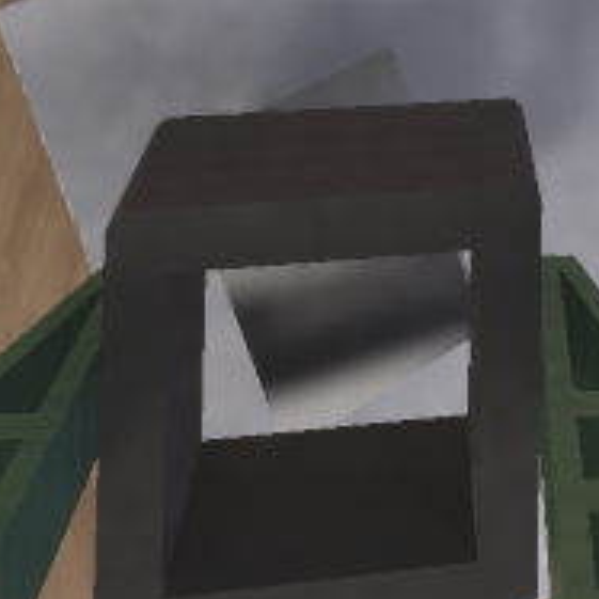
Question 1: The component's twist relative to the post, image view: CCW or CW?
CW

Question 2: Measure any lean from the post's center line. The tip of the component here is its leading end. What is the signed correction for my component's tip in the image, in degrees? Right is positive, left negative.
-8°

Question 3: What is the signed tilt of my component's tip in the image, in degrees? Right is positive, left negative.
8°

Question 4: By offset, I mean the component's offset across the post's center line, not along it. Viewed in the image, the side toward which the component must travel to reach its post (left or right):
Right

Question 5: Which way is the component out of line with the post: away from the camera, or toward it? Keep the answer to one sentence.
It is out of line toward the camera.

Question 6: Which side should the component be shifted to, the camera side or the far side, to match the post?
The far side, 4 mm.
